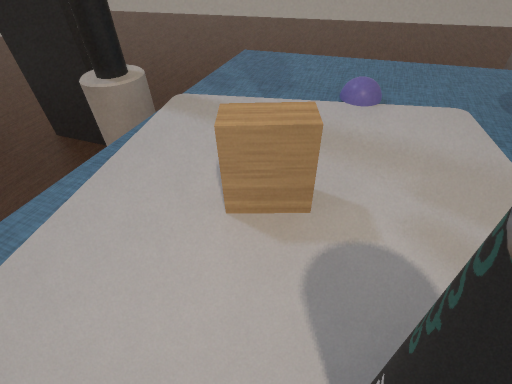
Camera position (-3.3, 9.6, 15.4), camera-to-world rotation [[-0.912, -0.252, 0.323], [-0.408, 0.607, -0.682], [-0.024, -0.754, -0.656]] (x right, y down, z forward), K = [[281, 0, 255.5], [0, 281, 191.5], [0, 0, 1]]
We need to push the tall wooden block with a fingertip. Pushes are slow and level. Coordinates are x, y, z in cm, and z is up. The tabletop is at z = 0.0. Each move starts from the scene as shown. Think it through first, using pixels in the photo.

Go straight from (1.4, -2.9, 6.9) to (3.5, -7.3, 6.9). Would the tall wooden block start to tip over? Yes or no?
Center of mass: (267, 161)
Path: (273, 149) to (268, 110)
The push is 6.9 cm up, and the edge of the base is 1.6 cm past the center of mass.
Tipping takes table friction over about 0.2, and most tables have more.
Answer: Yes

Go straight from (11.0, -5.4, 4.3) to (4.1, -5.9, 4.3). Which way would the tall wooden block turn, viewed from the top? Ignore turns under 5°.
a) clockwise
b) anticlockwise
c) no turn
Center of mass: (267, 161)
Path: (170, 136) to (252, 151)
The line of the push goes through the center of mass.
That leaves almost no lever to turn it.
Answer: c
